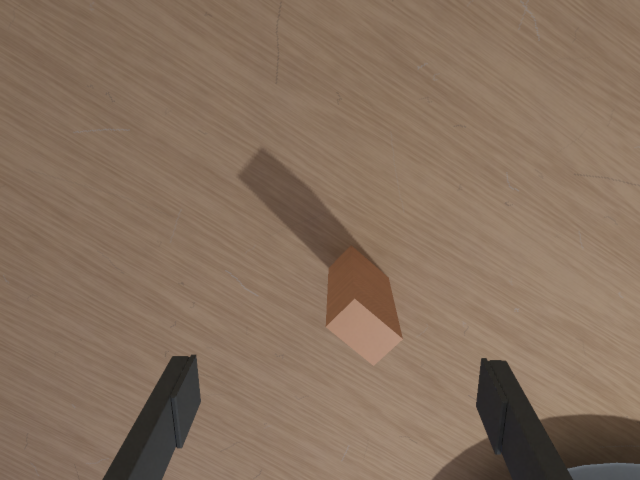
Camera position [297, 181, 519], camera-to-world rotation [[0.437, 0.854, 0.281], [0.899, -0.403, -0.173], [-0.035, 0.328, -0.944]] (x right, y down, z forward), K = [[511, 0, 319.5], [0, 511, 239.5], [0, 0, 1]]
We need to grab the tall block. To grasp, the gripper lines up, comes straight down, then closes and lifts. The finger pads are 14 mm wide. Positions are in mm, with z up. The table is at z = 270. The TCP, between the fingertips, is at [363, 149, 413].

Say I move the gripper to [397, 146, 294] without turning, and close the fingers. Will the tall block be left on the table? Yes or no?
No

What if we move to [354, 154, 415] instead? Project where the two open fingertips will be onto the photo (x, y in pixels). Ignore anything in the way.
[195, 344] and [486, 347]

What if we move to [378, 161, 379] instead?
[282, 338] and [503, 340]

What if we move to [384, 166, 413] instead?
[297, 415] and [572, 420]
